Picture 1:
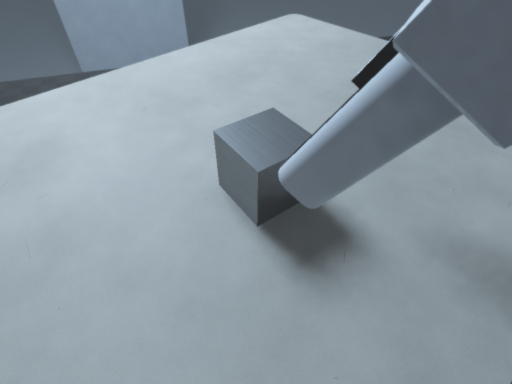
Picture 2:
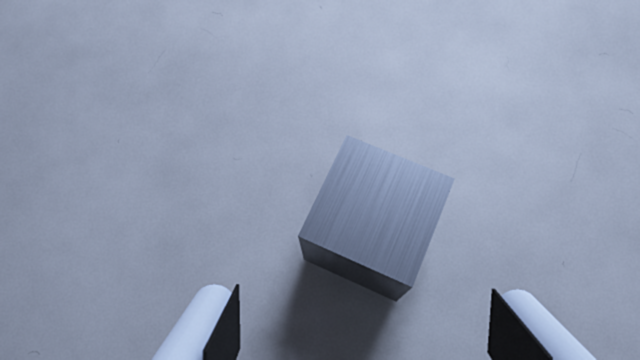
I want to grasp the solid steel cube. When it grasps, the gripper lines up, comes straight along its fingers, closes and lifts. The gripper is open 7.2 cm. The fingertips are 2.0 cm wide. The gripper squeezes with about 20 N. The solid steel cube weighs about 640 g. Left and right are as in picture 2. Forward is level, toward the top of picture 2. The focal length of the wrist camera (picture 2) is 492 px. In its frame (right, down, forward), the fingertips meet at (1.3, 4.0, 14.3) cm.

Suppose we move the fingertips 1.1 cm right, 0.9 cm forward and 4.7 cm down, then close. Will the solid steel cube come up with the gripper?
No

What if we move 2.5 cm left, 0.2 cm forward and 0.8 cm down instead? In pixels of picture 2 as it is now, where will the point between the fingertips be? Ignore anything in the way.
(281, 313)

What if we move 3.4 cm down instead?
(357, 326)

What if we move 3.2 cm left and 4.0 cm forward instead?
(258, 189)

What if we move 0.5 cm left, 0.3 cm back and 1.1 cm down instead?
(346, 331)
